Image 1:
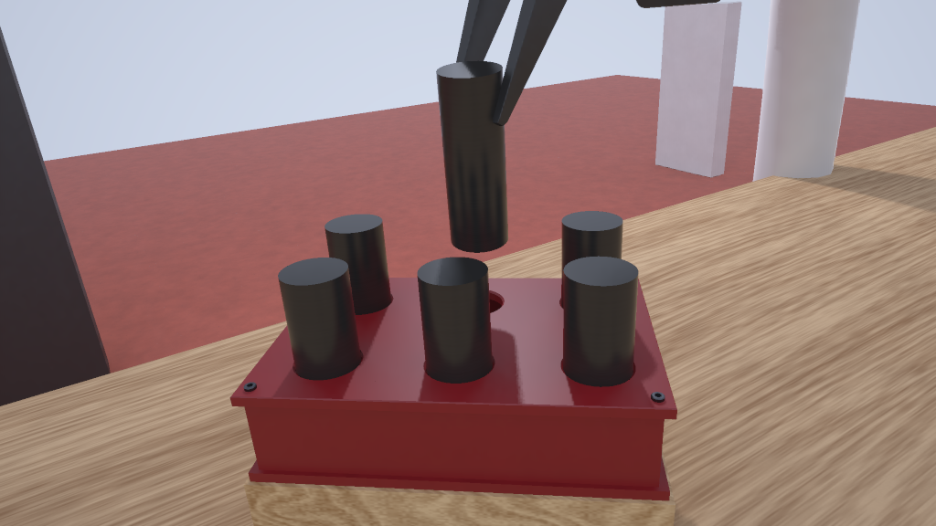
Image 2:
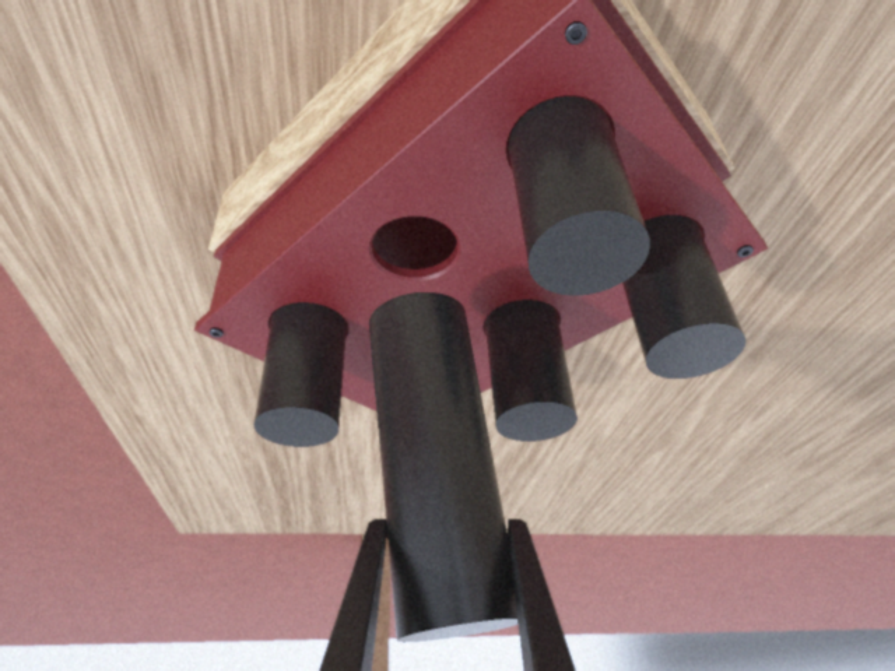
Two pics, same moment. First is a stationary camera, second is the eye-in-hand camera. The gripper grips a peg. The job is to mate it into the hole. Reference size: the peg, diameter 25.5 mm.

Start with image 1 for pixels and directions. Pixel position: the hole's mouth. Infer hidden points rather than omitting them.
(474, 301)
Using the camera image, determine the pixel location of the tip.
(479, 238)
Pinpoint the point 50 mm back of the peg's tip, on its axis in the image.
(472, 129)
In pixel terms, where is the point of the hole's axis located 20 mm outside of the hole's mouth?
(472, 261)
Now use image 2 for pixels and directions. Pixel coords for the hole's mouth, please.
(415, 250)
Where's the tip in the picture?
(417, 320)
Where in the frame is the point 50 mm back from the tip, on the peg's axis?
(444, 511)
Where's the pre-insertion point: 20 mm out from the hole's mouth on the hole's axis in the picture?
(415, 302)
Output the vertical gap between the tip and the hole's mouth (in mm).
30.0 mm
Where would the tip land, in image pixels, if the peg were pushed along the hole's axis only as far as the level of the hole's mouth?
(416, 239)
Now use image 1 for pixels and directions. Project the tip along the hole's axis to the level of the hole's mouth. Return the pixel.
(482, 299)
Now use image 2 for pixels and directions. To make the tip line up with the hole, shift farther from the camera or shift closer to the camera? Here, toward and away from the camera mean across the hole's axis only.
farther
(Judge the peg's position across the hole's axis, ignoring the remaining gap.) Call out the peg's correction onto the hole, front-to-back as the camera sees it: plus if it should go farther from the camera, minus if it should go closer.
+4.5 mm
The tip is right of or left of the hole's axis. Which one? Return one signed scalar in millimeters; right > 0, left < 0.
0.5
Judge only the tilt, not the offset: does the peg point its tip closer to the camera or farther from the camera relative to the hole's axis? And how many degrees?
closer, 5°
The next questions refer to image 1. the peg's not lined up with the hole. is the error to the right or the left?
to the right
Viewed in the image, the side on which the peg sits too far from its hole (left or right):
Right
